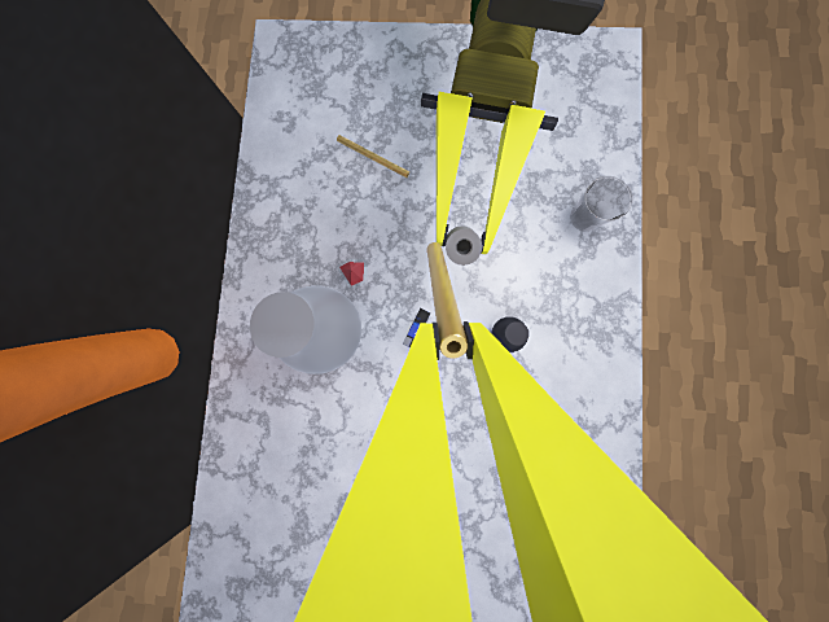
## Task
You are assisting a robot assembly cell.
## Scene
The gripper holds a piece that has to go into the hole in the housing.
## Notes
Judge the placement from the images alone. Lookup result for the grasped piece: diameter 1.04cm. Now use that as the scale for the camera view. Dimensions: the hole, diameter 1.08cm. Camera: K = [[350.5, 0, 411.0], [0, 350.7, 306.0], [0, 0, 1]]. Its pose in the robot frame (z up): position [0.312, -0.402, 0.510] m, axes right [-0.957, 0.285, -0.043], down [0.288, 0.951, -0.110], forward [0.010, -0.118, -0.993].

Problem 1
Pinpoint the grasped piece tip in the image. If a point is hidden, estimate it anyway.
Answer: (434, 249)
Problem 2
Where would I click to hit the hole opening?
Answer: (463, 247)
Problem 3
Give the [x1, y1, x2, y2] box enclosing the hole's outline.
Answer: [456, 239, 471, 254]
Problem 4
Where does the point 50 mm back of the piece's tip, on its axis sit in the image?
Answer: (439, 275)
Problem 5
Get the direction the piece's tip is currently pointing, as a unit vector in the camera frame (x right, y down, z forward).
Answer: [0.00, -0.44, 0.90]
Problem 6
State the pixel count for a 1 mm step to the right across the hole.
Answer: 1.4
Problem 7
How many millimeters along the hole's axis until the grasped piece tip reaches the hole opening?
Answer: Hard to tell from nearly end-on: probably 0 to 24 mm. A side view would help.
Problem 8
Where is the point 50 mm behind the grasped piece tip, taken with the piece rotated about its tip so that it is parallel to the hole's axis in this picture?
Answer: (433, 264)
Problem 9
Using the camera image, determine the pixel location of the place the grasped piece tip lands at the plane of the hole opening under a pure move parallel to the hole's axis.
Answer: (434, 247)
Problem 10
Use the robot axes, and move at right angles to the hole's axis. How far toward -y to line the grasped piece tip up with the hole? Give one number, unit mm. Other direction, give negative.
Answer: -6.7
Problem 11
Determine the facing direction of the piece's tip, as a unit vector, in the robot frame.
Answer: [-0.12, -0.52, -0.85]
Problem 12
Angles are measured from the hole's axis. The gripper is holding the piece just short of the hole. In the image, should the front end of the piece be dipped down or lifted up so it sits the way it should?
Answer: down
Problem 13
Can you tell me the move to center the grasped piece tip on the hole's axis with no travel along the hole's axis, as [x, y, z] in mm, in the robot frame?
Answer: [-19.9, 6.7, 0.4]
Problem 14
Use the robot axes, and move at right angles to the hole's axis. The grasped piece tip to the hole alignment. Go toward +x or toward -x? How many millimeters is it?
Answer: -x, 19.9 mm
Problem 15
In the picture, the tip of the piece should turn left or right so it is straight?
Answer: right
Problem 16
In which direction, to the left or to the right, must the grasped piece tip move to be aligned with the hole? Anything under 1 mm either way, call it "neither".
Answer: right
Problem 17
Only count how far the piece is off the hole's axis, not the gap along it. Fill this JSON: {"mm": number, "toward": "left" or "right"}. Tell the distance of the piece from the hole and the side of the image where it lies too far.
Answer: {"mm": 21.0, "toward": "left"}
